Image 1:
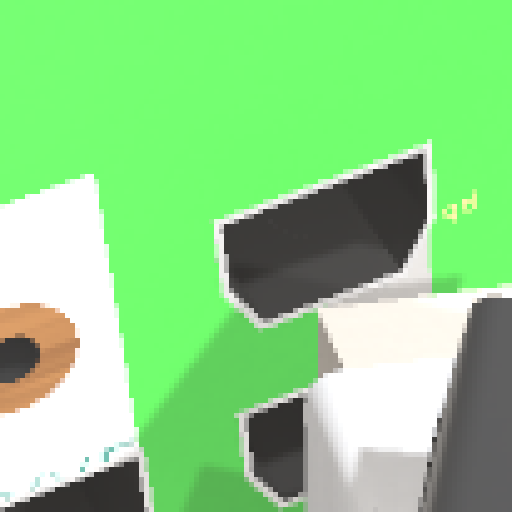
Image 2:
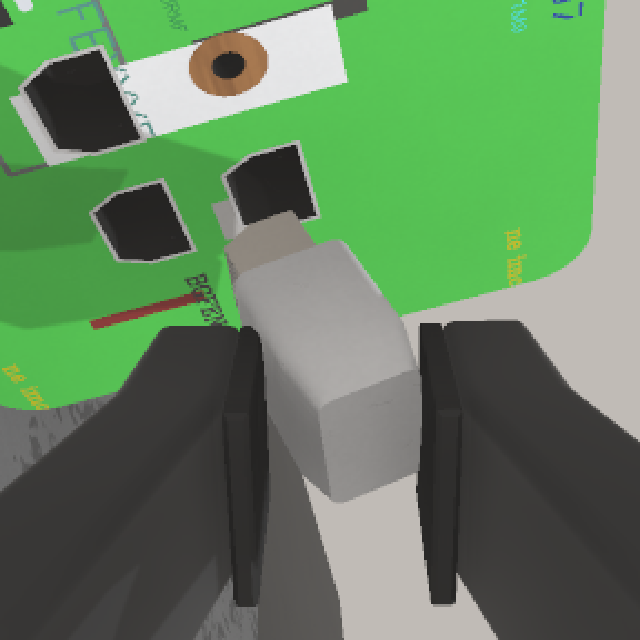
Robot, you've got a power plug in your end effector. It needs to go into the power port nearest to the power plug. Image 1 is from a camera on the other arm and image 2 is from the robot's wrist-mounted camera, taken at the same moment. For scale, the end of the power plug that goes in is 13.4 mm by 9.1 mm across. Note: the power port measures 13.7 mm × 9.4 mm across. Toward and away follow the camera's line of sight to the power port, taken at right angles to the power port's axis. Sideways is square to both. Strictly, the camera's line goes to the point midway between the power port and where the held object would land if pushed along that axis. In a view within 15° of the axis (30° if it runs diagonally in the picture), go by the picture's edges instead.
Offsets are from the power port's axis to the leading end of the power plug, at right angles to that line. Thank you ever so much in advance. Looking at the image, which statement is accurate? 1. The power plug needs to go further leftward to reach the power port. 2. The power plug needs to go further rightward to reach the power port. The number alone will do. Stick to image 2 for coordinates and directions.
2

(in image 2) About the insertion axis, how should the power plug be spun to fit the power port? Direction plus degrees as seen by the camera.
CCW 8°

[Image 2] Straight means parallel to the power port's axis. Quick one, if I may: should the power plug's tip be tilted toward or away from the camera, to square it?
Toward

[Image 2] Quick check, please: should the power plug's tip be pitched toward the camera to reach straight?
Yes

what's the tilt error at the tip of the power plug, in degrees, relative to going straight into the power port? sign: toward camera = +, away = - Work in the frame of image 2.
-12°

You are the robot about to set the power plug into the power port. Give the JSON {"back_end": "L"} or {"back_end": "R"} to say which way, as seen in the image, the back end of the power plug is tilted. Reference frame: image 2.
{"back_end": "R"}

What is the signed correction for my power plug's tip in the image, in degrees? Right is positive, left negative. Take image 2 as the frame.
14°

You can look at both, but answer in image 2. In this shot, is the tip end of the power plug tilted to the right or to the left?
It's tilted to the left.

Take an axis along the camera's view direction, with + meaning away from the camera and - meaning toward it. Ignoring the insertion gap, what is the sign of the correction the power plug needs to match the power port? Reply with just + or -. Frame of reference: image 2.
-
